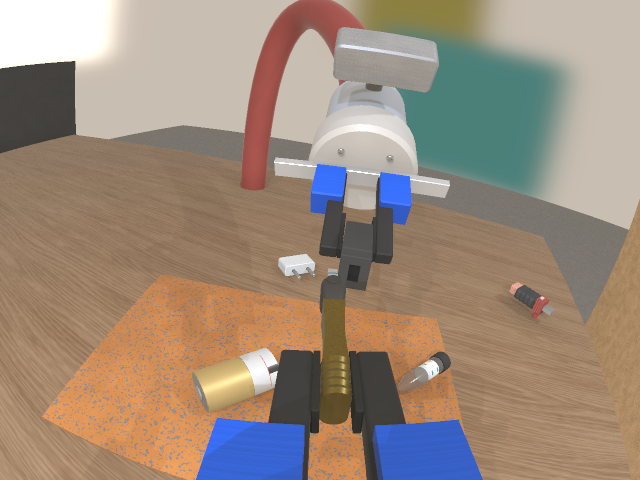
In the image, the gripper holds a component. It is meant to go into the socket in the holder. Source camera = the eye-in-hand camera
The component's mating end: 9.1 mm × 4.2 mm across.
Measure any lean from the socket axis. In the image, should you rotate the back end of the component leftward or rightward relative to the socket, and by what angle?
Leftward, 7.0°
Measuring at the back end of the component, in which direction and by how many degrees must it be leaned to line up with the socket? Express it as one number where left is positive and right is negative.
+7.0°
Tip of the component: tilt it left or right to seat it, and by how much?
Right by 7.0°
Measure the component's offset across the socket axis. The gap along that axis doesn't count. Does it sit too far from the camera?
No.
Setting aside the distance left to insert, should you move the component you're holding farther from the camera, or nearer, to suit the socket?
Farther
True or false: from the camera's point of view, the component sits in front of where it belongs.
True
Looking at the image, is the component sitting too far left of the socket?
Yes
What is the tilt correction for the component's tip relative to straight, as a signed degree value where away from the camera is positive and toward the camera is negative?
-4.5°
